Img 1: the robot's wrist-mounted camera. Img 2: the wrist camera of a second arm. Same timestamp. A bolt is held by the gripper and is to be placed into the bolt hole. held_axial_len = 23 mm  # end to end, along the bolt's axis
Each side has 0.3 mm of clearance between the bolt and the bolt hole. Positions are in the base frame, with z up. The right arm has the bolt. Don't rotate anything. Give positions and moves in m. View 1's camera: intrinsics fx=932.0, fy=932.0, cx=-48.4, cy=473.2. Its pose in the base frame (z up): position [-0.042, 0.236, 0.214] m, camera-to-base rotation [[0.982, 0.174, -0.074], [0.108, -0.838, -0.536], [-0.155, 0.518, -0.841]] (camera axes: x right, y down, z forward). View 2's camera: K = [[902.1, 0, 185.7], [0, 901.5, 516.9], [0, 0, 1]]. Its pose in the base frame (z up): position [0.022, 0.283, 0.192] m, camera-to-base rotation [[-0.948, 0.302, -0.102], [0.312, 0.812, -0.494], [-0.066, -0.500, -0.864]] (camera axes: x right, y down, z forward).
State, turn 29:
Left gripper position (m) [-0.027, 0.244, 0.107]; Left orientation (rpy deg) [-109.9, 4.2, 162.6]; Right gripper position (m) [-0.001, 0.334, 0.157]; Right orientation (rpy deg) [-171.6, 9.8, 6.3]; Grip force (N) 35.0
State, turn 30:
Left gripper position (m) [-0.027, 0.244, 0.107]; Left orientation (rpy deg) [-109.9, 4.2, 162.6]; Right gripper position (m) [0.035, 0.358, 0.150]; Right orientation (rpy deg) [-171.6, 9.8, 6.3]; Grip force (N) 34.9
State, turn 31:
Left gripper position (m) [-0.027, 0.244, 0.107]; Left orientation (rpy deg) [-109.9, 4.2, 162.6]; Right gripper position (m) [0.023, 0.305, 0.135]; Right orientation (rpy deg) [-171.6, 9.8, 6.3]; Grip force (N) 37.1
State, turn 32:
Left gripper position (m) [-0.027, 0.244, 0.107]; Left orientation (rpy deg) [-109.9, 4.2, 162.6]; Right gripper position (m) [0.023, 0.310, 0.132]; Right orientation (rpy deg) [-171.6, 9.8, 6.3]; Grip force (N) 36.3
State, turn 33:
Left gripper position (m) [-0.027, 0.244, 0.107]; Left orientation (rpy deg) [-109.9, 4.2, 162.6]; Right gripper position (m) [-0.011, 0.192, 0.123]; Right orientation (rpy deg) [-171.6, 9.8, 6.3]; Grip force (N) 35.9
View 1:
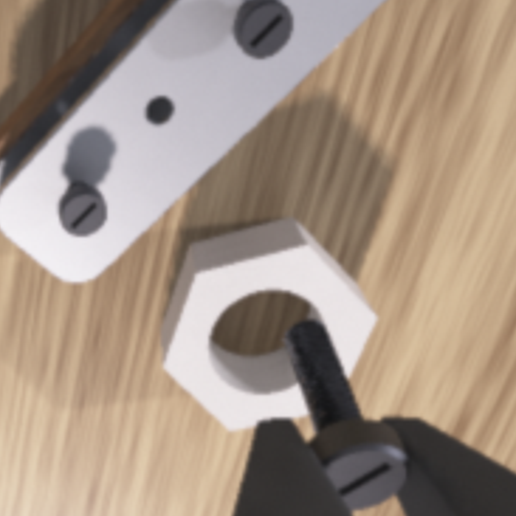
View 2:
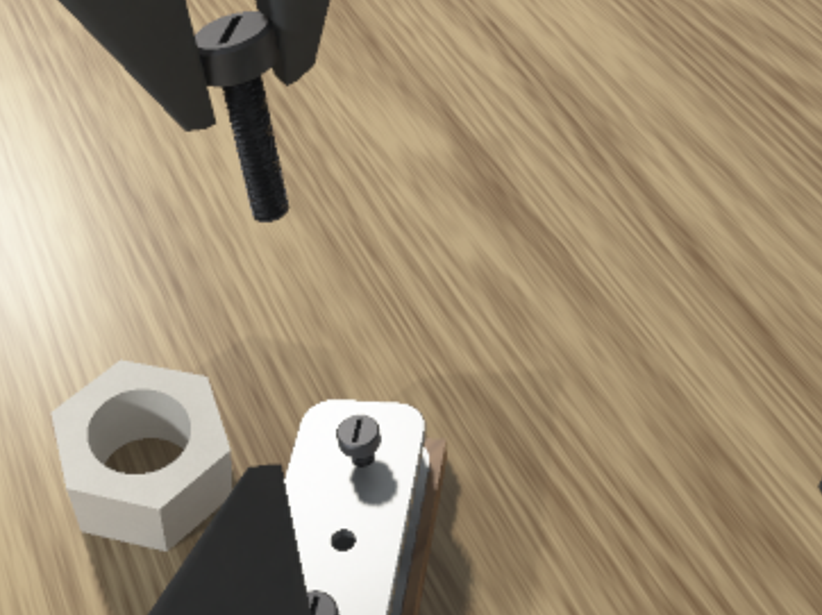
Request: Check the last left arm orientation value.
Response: [-109.9, 4.2, 162.6]
